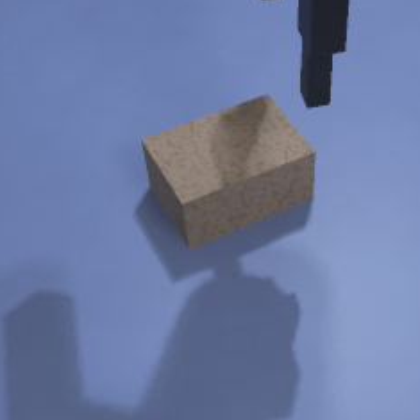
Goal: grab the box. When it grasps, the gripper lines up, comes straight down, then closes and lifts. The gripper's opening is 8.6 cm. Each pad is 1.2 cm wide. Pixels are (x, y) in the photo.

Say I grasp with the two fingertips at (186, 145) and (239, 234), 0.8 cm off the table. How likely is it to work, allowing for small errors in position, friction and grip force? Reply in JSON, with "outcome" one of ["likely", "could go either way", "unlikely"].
{"outcome": "likely"}
